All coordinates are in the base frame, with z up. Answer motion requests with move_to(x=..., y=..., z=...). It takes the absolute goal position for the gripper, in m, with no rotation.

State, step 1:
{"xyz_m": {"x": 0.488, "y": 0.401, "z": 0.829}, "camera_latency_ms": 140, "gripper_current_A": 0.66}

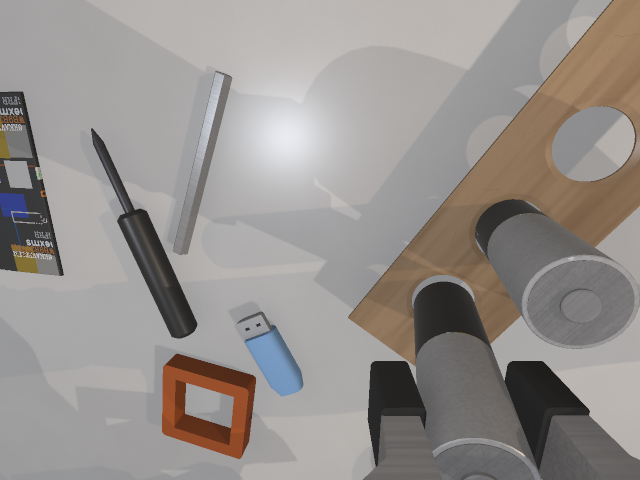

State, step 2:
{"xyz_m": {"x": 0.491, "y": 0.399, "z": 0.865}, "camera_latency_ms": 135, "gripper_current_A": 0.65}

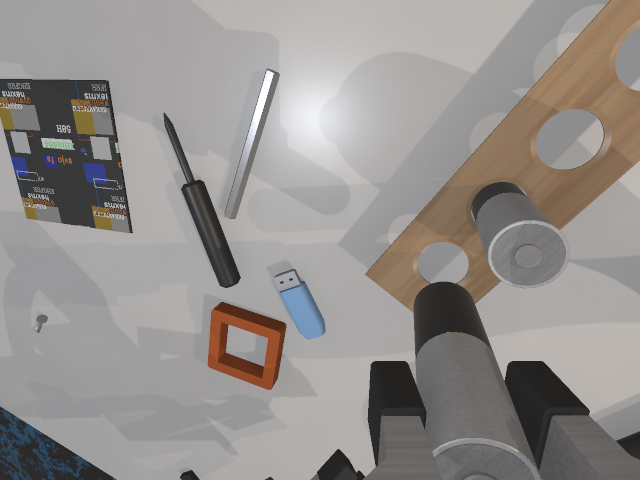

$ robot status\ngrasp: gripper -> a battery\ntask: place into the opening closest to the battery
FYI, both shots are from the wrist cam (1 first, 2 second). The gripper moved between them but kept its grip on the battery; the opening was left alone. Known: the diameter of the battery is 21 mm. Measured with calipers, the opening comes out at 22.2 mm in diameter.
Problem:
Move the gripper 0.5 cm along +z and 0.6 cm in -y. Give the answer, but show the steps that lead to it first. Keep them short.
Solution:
Now at {"x": 0.491, "y": 0.399, "z": 0.865}
Move by {"x": 0.000, "y": -0.006, "z": 0.005}
x: 0.491 + 0.000 = 0.491
y: 0.399 - 0.006 = 0.393
z: 0.865 + 0.005 = 0.870
=> move_to(x=0.491, y=0.393, z=0.870)

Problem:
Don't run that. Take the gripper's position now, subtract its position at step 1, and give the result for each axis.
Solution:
{"x": 0.003, "y": -0.002, "z": 0.036}

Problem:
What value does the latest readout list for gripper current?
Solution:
0.65 A

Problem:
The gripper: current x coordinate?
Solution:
0.491 m
